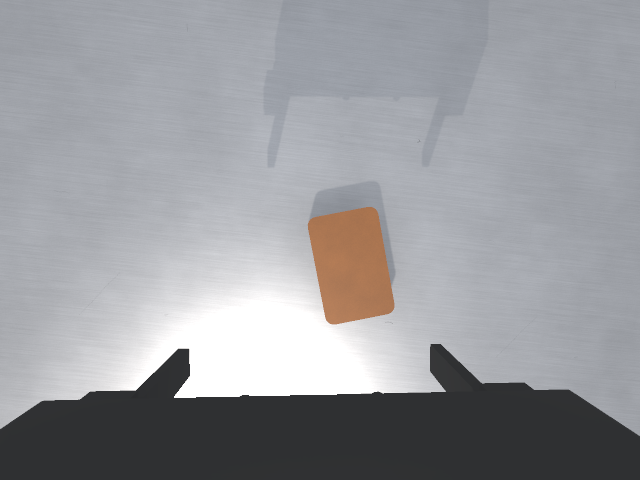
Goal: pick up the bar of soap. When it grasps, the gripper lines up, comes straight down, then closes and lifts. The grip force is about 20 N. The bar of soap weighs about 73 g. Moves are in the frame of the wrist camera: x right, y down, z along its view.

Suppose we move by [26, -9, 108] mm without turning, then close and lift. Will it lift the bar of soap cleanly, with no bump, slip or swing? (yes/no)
yes

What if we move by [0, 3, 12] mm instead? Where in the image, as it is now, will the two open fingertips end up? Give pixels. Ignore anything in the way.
[200, 357] and [421, 354]

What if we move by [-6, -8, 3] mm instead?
[180, 340] and [415, 336]

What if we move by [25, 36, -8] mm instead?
[244, 454] and [495, 448]

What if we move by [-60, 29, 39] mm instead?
[107, 388] and [299, 384]
